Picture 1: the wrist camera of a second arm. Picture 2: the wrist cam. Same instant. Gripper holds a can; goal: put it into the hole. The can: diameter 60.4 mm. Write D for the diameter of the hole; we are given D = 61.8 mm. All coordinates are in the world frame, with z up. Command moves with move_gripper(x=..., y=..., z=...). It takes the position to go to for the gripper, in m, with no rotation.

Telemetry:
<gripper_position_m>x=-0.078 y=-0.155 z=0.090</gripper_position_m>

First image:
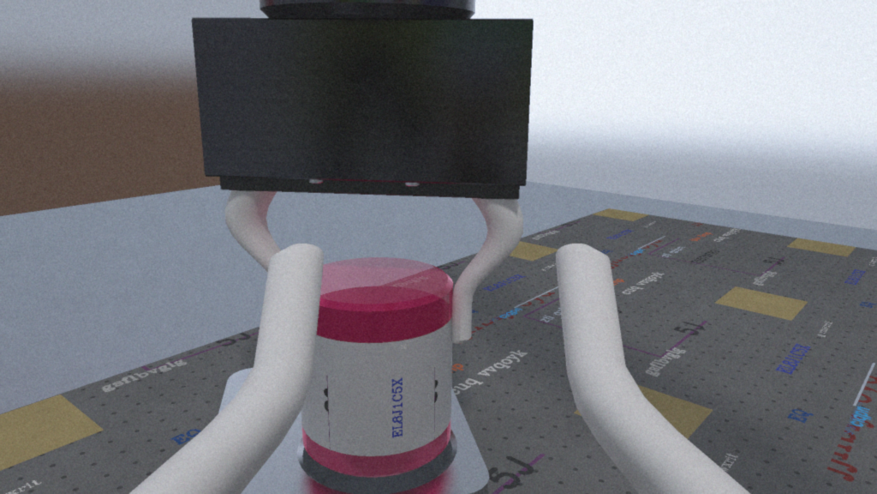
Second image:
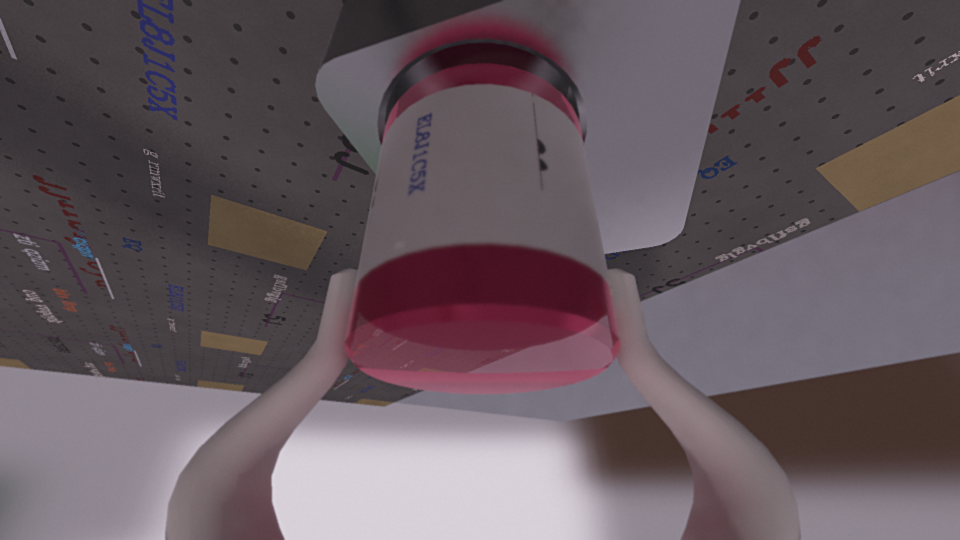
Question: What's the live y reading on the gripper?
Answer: -0.155
